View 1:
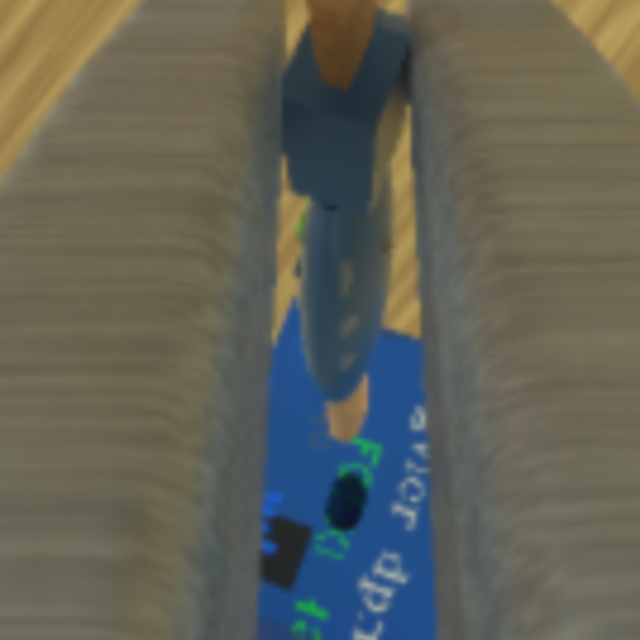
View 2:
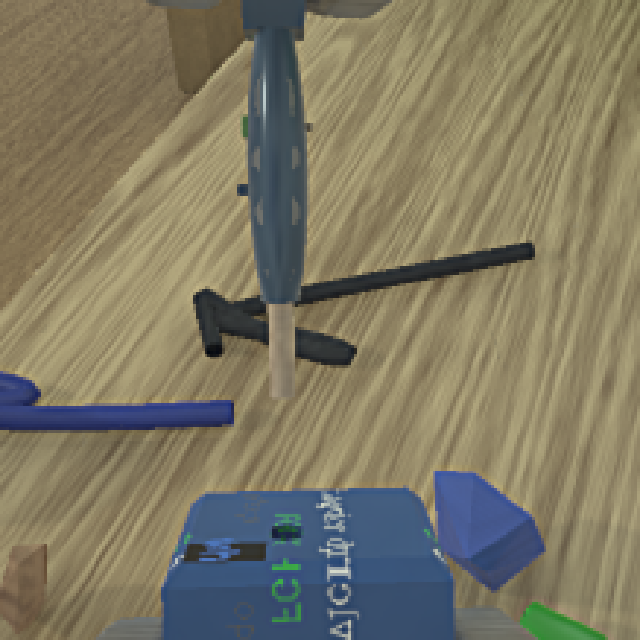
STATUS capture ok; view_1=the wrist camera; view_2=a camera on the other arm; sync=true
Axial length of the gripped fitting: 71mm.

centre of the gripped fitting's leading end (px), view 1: (347, 416)
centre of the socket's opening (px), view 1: (346, 501)
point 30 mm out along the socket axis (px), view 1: (346, 274)
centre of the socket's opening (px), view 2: (286, 531)
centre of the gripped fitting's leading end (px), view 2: (283, 395)
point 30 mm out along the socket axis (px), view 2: (278, 178)
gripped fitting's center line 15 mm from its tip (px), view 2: (279, 216)
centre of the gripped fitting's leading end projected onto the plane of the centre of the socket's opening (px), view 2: (286, 530)
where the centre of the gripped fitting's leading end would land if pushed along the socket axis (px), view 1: (347, 498)

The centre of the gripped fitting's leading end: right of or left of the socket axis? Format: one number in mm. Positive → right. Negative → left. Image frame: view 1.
+0.1

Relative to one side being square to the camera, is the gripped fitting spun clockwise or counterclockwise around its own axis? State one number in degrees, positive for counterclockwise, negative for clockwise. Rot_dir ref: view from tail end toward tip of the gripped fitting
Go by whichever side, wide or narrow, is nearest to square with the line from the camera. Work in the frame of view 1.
-20

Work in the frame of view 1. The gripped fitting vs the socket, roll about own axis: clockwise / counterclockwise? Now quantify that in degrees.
0°

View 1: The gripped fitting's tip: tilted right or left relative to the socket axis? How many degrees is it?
0°

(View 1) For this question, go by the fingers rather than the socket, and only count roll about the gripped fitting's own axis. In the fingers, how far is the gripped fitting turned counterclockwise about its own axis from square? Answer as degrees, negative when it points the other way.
-20
